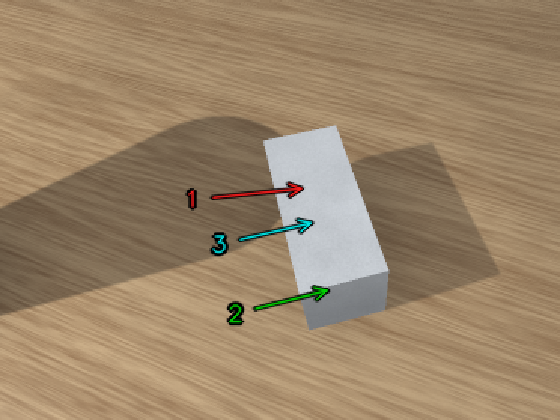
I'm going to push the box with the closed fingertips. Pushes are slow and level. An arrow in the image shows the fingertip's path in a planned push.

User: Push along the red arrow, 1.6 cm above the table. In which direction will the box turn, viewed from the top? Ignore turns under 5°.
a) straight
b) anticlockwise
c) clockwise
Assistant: c
